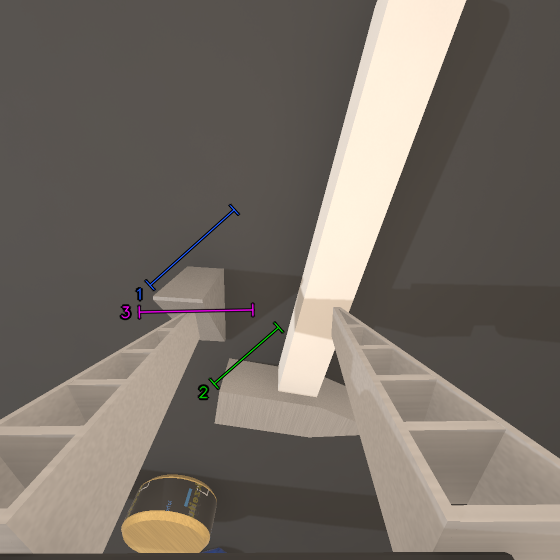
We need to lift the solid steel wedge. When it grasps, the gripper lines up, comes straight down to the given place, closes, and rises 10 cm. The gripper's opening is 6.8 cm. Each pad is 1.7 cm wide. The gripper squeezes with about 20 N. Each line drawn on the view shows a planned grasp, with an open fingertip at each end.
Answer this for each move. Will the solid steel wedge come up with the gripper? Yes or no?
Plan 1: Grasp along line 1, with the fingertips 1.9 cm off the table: No
